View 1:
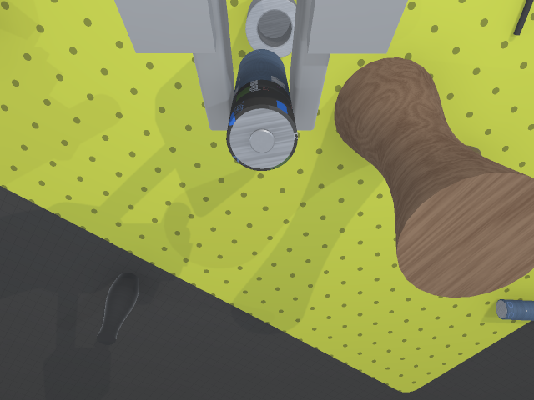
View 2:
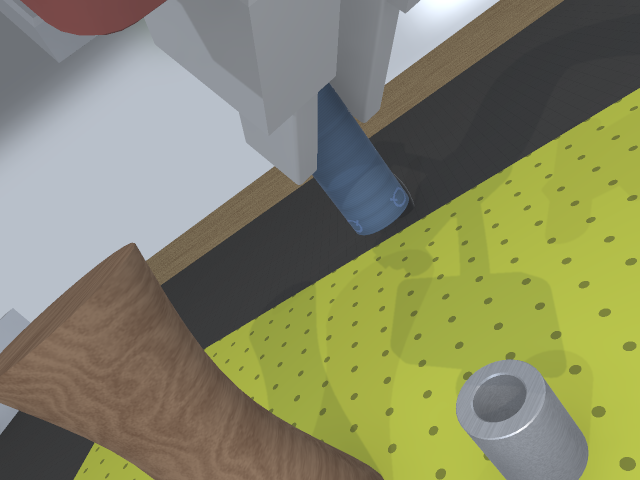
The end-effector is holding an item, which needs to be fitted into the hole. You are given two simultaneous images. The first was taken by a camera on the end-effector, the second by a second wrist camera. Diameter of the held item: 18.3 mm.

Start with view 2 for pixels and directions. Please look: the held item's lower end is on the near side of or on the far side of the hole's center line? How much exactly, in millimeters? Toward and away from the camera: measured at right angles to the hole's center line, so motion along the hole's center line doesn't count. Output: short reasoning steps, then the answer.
Tip at (382, 214), hole at (497, 396)
Gap along the axis ≈ 76.0 mm
Pushed straight in, it lands at (505, 378)
Its miss has a component of 10.7 px to the far side
Scale that way ≈ 2.27 px/mm
Offset = 10.7 / 2.27 = 4.7 mm
Answer: Far side, 4.7 mm

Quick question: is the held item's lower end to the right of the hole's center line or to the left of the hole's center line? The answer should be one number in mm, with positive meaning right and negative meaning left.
5.7

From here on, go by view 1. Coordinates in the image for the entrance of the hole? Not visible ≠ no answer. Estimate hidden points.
(274, 29)

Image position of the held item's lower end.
(261, 73)

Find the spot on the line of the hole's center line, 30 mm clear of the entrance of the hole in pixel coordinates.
(276, 41)

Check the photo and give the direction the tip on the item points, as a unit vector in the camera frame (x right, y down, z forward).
[-0.01, -0.53, 0.85]

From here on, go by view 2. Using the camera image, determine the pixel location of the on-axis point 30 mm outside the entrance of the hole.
(452, 338)

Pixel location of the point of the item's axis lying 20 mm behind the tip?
(343, 161)

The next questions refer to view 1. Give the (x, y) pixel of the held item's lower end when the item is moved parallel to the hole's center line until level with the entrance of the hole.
(261, 33)

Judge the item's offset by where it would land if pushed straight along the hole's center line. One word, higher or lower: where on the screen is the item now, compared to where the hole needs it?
lower

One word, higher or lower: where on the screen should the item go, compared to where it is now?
higher
